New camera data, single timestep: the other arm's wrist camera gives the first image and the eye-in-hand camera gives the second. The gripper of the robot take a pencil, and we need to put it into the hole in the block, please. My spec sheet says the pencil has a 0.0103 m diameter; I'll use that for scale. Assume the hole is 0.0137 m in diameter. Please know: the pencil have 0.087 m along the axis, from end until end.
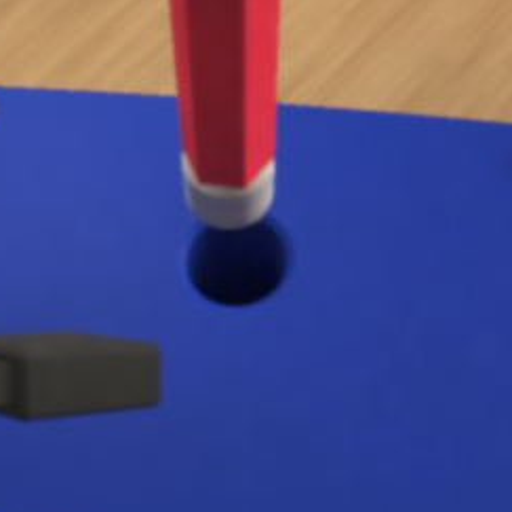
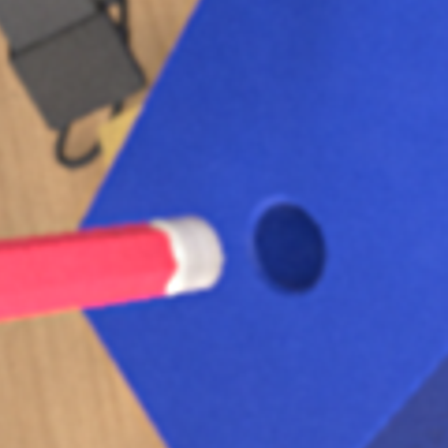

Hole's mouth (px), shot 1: [235, 257]
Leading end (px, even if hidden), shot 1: [229, 194]
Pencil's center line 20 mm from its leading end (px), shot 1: [226, 90]
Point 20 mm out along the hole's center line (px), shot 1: [223, 174]
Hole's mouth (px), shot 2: [284, 246]
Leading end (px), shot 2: [200, 251]
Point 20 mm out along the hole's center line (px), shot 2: [190, 253]
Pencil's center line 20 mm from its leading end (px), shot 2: [91, 266]
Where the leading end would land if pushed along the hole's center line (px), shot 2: [279, 244]
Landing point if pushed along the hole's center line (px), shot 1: [238, 263]
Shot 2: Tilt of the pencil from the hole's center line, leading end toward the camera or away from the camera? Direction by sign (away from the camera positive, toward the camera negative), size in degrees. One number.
-3
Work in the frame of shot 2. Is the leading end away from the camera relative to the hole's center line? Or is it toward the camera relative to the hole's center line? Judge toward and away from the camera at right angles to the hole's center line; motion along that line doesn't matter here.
Away
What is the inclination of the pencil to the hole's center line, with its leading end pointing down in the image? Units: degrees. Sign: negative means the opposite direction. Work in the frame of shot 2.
-2
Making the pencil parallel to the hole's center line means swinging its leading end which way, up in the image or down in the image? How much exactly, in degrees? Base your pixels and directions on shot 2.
2° down
